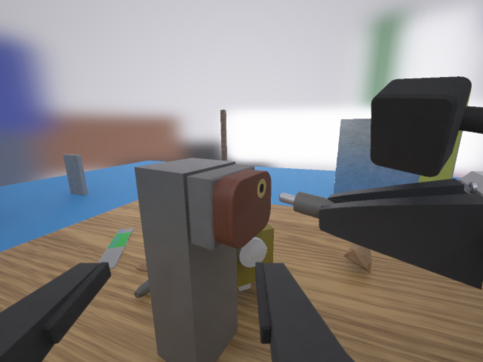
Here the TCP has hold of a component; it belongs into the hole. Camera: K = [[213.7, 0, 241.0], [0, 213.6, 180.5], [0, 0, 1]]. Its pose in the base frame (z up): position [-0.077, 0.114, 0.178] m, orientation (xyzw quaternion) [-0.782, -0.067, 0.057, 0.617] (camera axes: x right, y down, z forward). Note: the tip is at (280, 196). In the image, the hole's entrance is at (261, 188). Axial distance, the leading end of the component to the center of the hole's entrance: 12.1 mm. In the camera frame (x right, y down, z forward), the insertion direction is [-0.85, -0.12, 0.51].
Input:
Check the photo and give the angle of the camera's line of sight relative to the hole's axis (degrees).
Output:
65
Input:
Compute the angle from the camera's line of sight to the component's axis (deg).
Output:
65
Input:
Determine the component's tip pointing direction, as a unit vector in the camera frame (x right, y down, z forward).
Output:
[-0.79, -0.20, 0.58]
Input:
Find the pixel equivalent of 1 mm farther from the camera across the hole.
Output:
0.7
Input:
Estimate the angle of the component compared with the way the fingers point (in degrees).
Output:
11
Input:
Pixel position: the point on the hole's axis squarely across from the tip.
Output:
(280, 191)
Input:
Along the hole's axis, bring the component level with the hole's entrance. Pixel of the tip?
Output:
(261, 193)
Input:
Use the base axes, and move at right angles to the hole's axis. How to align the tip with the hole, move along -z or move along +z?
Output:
+z
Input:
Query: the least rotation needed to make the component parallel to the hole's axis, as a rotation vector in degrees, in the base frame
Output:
[-1, -3, 7]
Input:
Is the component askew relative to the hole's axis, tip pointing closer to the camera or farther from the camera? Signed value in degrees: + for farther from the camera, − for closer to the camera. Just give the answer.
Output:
5
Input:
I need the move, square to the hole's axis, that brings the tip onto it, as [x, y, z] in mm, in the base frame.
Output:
[-0.2, -0.4, 3.7]
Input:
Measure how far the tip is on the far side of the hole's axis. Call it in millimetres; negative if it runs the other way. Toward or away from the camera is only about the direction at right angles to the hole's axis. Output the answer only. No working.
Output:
1.6
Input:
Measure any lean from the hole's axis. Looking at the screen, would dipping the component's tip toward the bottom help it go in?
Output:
Yes
